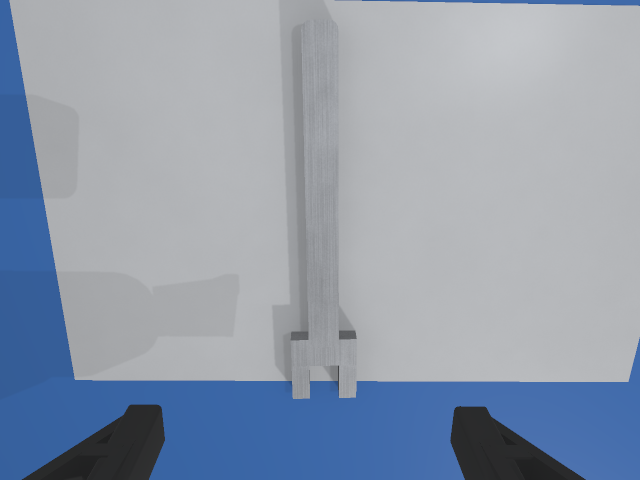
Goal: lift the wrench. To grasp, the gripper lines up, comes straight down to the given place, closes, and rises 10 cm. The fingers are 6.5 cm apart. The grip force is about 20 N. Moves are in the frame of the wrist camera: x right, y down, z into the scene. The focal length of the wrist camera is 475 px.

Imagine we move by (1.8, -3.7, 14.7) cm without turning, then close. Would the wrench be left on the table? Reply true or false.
false

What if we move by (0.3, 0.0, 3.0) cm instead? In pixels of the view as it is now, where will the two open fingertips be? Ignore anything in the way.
(210, 382) and (434, 383)

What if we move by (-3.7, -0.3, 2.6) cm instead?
(62, 377) and (296, 378)

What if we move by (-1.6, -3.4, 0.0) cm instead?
(91, 269) and (380, 272)

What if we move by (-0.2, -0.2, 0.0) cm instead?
(155, 414) and (443, 416)

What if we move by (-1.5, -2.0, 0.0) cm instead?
(98, 335) and (387, 337)

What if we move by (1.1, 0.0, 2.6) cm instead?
(234, 386) and (465, 388)

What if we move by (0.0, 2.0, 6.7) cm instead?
(224, 406) and (401, 407)
